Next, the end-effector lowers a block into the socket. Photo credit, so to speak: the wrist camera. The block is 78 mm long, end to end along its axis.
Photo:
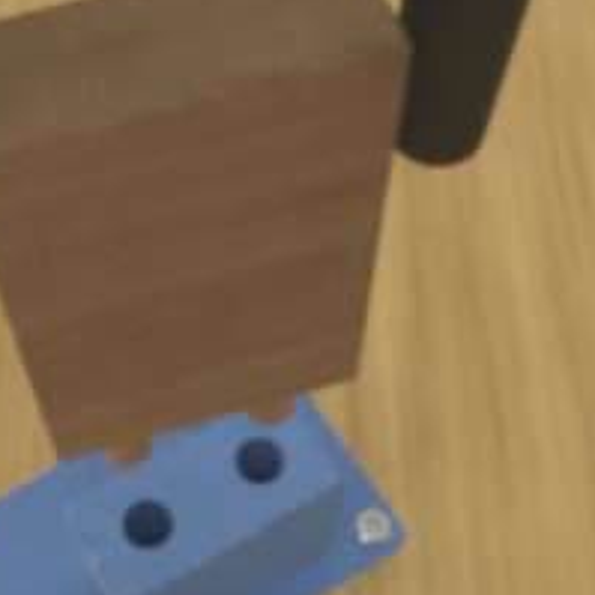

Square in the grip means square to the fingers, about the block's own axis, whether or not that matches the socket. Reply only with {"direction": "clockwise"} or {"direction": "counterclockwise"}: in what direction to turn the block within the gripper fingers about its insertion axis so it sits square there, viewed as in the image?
{"direction": "clockwise"}
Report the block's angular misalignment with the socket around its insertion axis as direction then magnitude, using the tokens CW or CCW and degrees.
CW 14
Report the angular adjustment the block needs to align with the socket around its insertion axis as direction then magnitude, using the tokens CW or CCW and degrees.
CCW 14
